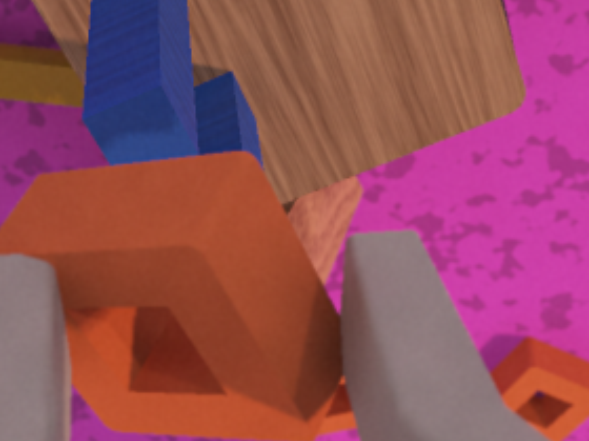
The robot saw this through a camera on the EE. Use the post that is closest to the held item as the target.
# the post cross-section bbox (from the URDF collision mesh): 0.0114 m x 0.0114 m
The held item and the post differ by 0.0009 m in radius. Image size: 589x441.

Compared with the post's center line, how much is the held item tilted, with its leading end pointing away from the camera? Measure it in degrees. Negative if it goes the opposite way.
-12
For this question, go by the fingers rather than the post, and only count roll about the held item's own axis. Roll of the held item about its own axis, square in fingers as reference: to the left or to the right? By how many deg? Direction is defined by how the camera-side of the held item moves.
Left, 28°
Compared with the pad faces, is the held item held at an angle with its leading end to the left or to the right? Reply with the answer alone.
Right
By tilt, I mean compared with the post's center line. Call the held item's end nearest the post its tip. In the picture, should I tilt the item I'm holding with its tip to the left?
Yes
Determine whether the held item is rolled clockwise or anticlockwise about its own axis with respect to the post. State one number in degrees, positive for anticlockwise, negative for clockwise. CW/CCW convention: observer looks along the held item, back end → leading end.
1
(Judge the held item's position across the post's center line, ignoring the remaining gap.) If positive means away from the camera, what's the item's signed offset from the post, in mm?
-3.3 mm
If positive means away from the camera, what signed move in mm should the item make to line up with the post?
+3.3 mm
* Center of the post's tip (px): (141,137)
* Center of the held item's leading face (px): (197,262)
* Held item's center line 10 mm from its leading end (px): (159,329)
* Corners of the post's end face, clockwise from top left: (82,119), (160,85), (198,154), (123,186)
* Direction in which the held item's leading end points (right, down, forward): [0.37, -0.75, 0.55]
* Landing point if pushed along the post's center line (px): (188,114)
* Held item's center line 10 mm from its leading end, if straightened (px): (201,322)
